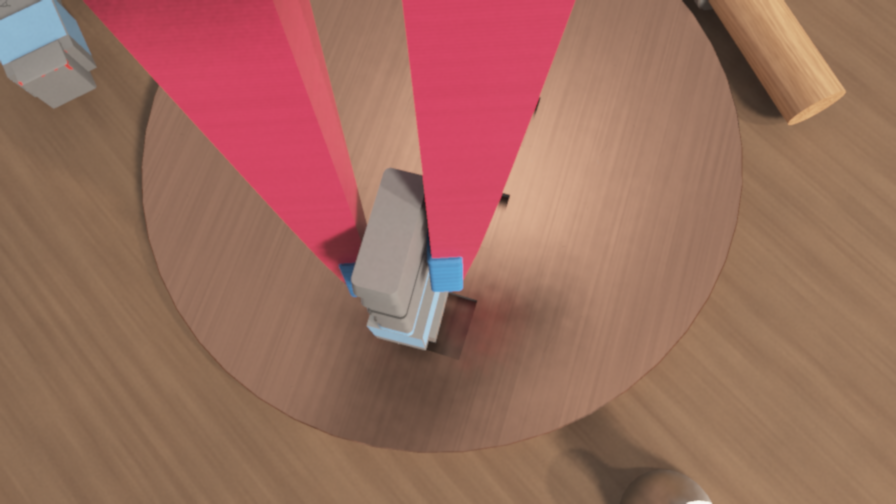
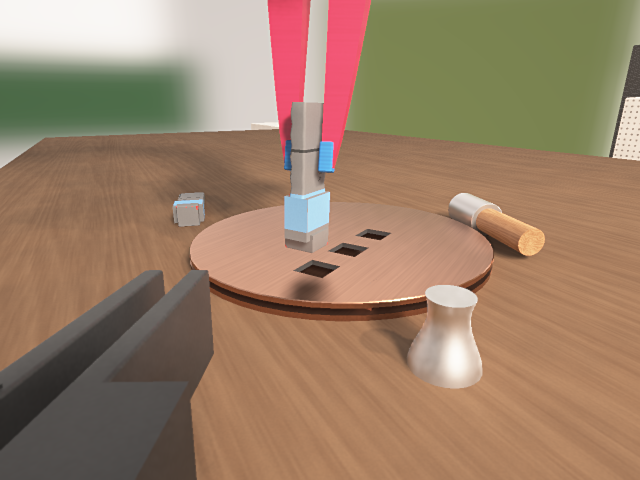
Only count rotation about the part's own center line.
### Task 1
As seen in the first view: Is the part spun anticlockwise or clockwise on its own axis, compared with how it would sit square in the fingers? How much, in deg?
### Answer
17.6° clockwise
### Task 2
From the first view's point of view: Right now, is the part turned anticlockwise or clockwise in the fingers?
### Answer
Clockwise
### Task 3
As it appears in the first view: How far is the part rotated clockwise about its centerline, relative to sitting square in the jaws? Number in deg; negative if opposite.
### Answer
+17.6
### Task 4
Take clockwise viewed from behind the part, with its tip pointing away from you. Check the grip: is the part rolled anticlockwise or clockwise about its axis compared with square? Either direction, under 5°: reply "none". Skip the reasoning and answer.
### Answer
Clockwise
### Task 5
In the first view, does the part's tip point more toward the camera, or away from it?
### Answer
Away
